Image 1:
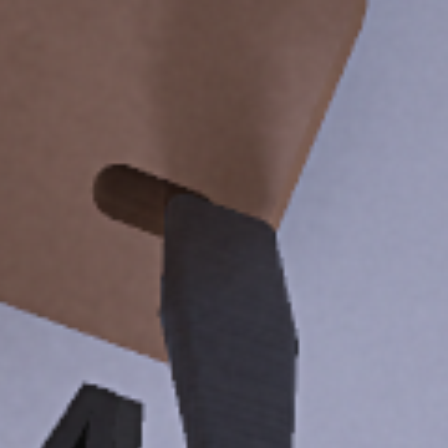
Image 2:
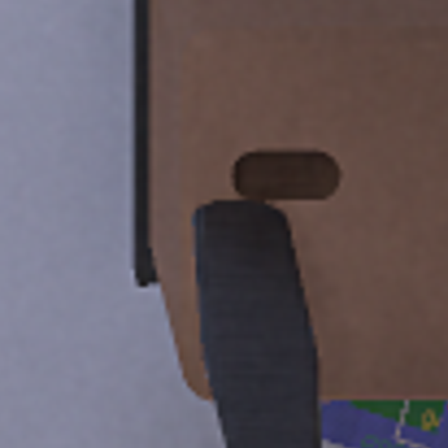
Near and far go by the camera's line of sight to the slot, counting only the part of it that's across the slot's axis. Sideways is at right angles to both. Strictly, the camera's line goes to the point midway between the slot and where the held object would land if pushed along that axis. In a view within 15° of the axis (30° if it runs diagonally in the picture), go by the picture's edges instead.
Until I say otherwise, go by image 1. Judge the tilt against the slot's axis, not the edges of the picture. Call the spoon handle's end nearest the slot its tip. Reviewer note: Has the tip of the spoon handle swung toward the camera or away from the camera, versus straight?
The tip has swung 5.4° away from the camera.
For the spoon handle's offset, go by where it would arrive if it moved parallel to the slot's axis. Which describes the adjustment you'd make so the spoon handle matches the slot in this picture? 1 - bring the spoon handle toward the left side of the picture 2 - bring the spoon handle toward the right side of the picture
1
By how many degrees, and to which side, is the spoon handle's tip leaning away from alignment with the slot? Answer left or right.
5.8 degrees, left
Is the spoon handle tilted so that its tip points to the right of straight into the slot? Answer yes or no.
no
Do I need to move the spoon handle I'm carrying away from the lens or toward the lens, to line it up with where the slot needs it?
I need to move it away from the lens.
